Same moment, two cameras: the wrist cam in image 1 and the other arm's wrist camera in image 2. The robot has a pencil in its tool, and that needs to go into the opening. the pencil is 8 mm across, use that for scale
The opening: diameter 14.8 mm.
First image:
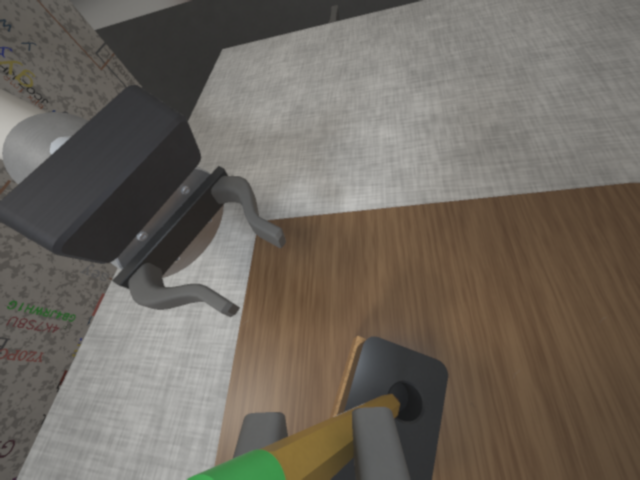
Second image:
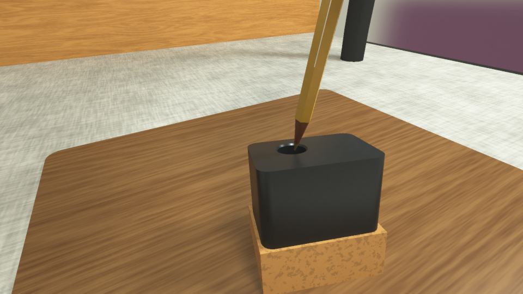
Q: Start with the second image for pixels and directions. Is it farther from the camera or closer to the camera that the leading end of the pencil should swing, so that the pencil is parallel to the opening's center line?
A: closer
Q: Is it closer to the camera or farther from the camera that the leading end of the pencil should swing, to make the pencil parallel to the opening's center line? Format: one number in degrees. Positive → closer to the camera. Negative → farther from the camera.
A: +18
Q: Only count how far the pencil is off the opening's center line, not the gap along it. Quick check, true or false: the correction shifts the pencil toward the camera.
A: False
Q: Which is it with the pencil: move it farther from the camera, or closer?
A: Move it farther from the camera, 3.4 mm.
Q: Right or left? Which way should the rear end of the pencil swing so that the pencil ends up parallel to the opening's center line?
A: left
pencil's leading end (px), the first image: (397, 400)
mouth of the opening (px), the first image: (405, 401)
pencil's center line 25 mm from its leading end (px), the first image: (386, 407)
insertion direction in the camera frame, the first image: [0.04, 0.42, 0.91]
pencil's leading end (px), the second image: (294, 149)
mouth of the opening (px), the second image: (291, 148)
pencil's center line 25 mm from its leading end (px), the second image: (305, 106)
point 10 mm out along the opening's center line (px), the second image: (291, 129)
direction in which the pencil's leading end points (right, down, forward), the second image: [-0.12, 0.78, 0.62]
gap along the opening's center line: 0.5 mm
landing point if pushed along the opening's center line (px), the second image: (294, 150)
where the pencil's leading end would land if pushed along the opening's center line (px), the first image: (397, 399)
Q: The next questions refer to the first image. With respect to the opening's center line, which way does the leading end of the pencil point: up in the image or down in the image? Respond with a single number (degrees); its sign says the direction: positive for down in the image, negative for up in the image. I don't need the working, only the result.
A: +1
